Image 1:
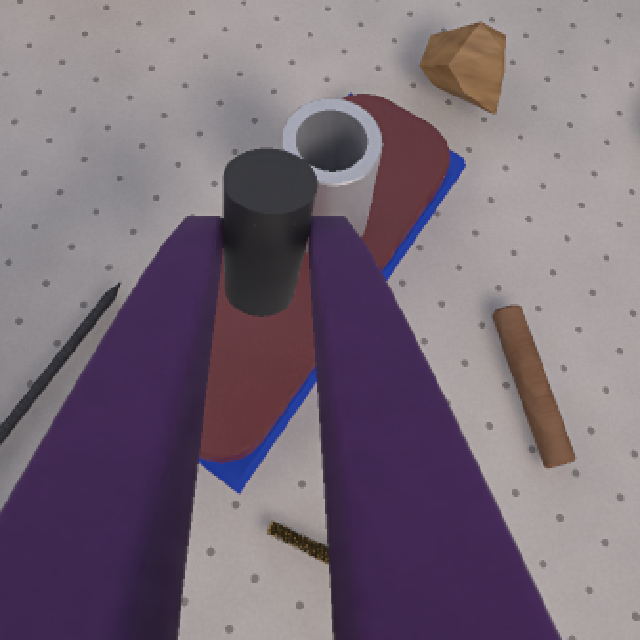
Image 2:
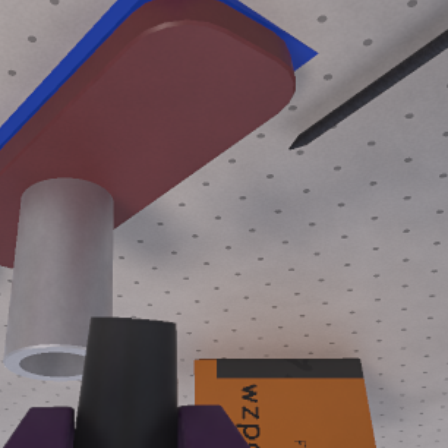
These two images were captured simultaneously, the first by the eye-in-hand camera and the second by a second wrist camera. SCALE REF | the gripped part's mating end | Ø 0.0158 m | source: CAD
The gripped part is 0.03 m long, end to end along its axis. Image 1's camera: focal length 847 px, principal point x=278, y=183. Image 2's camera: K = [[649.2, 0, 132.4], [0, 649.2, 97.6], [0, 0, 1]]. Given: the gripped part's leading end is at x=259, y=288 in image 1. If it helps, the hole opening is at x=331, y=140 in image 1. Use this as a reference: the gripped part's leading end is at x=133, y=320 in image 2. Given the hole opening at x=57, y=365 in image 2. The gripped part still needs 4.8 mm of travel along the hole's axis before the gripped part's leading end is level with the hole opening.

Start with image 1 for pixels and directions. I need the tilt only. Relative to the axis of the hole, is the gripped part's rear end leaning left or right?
right
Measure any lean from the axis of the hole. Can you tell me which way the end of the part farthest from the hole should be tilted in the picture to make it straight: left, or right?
Left
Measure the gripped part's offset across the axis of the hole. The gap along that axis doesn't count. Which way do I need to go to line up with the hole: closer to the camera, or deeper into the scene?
Deeper into the scene.
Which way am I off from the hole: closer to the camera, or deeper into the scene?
Closer to the camera.
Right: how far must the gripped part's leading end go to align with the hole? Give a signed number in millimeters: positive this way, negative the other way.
13.7
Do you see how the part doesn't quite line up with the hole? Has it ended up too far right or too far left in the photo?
It's ended up too far left.
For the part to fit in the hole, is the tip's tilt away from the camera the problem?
No
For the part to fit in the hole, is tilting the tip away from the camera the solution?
Yes
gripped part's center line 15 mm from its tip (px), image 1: x=264, y=237
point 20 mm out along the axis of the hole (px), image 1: x=336, y=89
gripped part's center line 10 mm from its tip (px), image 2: x=129, y=387
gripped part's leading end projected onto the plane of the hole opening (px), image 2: x=133, y=292
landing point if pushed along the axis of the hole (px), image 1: x=260, y=296
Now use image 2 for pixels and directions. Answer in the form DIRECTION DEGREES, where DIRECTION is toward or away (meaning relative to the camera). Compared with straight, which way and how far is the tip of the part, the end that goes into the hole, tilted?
toward 18
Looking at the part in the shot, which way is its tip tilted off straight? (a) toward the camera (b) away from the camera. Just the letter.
a
